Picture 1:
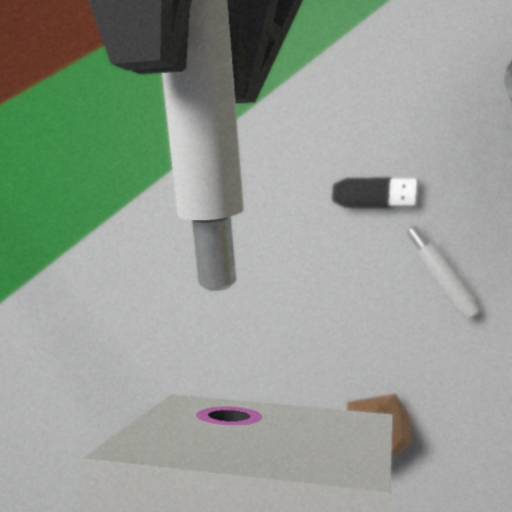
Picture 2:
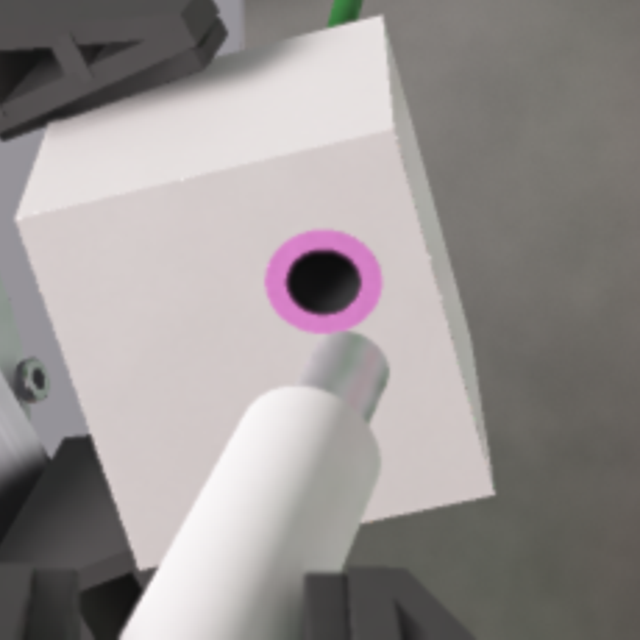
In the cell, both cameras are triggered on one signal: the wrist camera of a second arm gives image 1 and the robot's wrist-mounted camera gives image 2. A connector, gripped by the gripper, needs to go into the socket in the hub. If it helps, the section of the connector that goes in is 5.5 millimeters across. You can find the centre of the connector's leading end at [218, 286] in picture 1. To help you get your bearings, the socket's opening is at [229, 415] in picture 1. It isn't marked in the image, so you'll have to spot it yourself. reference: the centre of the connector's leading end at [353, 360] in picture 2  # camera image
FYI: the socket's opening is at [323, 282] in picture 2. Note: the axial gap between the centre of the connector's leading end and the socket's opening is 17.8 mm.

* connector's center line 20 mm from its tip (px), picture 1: [204, 147]
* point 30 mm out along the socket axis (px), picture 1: [238, 201]
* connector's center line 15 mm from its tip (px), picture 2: [291, 487]
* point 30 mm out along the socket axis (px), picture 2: [324, 516]
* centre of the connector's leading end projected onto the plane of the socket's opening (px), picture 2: [349, 239]
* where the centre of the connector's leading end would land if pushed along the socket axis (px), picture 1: [213, 408]
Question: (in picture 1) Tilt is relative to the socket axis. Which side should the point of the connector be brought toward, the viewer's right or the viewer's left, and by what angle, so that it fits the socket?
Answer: The viewer's left, 7°
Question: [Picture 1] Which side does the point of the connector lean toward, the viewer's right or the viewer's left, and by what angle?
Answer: The viewer's right, 7°
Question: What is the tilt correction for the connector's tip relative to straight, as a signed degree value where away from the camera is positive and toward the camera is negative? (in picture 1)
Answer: -14°
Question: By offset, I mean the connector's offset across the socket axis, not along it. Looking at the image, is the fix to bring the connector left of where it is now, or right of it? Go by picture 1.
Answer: The fix is to bring it right.
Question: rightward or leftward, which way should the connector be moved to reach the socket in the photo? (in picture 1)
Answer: rightward
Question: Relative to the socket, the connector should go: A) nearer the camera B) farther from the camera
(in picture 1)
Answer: A
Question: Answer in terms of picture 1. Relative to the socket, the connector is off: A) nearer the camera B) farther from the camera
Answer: B
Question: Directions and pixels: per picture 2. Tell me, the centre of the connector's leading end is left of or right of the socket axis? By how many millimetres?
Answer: 2.1 mm right
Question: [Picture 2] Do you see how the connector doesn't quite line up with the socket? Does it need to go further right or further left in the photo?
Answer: It needs to go further left.
